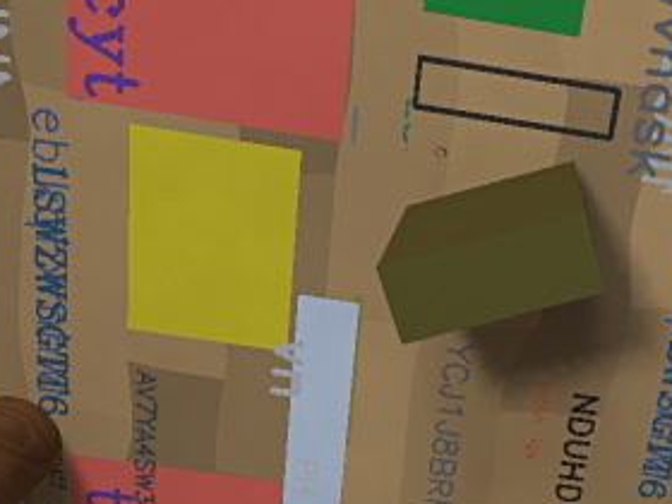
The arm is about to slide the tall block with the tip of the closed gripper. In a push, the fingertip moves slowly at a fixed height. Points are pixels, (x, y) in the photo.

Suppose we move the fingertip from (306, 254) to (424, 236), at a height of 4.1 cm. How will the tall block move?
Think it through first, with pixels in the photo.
In the photo, it goes mostly right.
The center of mass is at (495, 244). Projected to the push's height, it's at (494, 254).
The push's line passes above the center of mass.
Pushing right, above the center of mass, turns it clockwise.
Answer: It slides, and turns clockwise by about 15° (seen from above).
